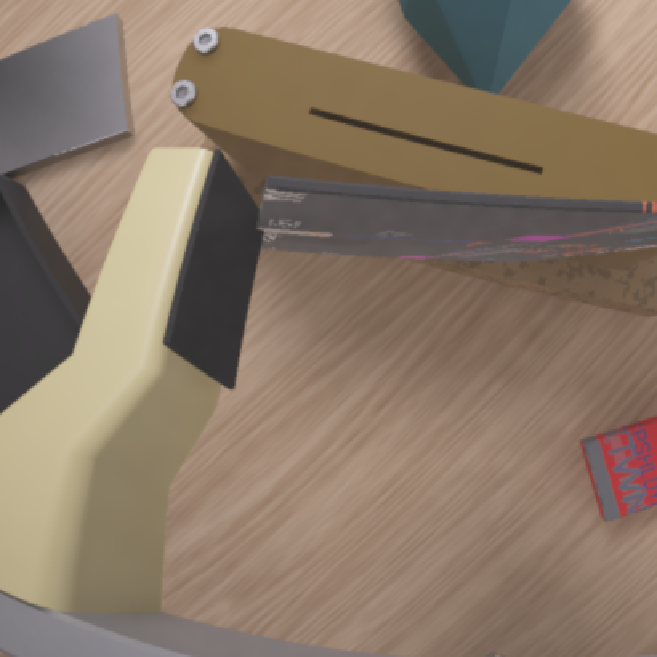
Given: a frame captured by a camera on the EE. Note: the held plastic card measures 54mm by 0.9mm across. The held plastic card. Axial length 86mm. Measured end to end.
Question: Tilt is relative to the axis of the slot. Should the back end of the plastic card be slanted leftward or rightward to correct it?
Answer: It should be slanted leftward.

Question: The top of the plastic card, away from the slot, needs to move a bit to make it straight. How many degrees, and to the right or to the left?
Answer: 19° to the left

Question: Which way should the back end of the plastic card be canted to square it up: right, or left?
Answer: It should be canted left.

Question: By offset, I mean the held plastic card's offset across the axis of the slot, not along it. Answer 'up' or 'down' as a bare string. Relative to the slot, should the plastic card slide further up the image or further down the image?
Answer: up

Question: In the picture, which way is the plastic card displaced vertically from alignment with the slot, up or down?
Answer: Down

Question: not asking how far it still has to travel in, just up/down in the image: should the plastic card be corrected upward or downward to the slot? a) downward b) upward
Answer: b

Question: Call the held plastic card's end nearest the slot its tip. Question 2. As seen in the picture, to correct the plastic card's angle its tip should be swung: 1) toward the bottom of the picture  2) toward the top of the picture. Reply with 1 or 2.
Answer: 1

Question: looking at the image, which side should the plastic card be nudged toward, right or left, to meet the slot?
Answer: right

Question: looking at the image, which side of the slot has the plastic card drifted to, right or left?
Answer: left

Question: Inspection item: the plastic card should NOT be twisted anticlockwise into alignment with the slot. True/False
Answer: True

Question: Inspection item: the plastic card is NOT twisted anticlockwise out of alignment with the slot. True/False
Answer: False
